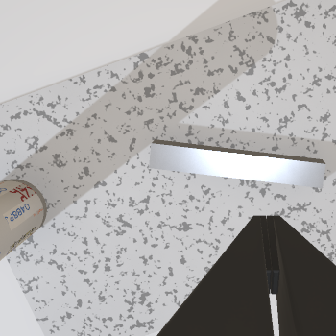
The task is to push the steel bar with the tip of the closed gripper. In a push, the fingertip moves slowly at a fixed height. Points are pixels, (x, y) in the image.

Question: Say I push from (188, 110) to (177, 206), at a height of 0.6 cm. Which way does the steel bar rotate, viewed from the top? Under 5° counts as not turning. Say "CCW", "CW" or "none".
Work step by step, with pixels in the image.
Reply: In the image, it goes mostly down.
The center of mass is at (237, 163).
The push's line passes left of the center of mass.
Pushing down, left of the center of mass, turns it counterclockwise.
Answer: CCW
